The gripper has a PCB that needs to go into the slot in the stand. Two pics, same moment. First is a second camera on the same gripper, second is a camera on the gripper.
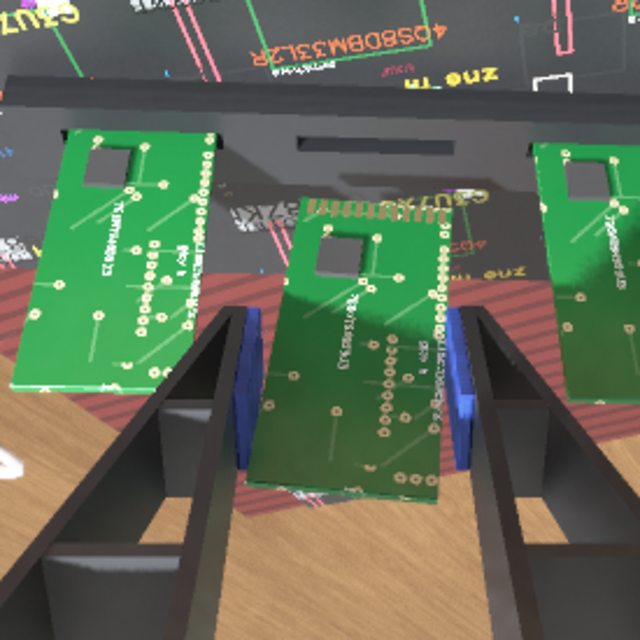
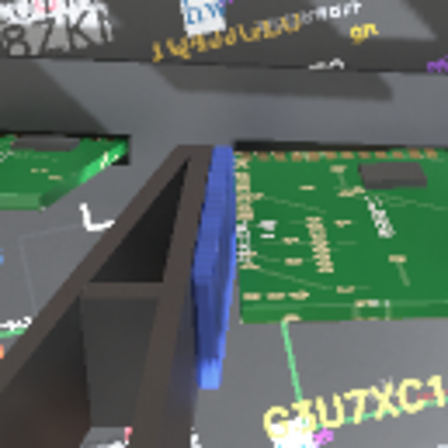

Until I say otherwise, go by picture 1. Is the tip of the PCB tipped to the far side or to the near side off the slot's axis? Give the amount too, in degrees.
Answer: far side, 8°
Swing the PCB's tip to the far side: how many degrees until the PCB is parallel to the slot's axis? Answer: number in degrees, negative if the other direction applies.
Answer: -8
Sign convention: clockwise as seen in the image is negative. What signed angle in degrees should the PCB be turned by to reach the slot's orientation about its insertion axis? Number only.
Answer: -2
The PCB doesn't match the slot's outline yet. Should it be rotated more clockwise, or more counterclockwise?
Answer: It should be rotated more clockwise.
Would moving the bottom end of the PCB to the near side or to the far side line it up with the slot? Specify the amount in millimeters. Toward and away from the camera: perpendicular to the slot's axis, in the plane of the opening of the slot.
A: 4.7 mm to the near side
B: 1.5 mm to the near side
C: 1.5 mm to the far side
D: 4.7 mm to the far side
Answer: B
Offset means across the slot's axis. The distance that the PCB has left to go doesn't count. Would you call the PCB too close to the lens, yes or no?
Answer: No
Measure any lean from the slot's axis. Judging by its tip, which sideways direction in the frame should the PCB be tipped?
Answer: Left
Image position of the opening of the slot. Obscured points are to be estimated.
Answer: [375, 145]
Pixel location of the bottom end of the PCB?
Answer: [376, 205]
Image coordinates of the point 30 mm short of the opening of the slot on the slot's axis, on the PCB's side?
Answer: [377, 287]
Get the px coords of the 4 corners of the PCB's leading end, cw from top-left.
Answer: [301, 196], [452, 207], [451, 214], [301, 203]
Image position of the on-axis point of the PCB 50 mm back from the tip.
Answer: [345, 459]
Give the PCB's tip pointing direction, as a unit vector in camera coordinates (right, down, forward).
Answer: [0.10, -0.69, 0.72]
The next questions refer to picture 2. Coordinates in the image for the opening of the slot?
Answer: [340, 158]
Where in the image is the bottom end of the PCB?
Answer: [339, 157]
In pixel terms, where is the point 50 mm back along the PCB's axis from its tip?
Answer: [384, 291]
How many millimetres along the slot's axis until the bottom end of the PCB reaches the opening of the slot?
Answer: 12.3 mm
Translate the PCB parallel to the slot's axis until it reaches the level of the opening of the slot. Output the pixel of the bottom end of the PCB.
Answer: [340, 147]
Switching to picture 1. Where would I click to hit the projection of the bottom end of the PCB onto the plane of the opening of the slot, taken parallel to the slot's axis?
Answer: [375, 151]
